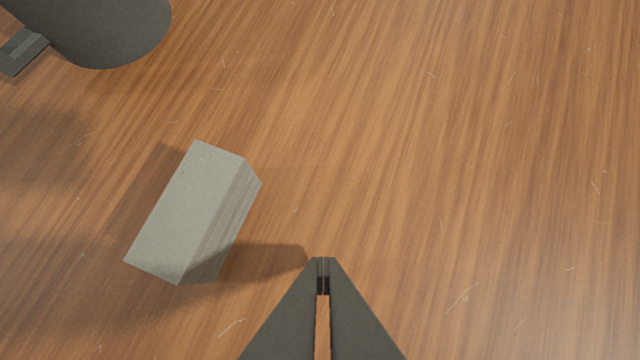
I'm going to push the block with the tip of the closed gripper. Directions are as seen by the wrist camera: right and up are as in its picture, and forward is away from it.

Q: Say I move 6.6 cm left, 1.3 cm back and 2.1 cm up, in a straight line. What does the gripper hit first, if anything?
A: The block

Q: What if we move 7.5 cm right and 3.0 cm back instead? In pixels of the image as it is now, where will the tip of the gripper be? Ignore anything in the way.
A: (542, 291)

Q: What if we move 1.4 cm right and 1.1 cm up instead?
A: (353, 239)

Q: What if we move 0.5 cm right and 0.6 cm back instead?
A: (335, 269)

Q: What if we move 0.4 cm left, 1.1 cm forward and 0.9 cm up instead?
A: (314, 240)

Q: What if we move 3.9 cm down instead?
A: (323, 352)
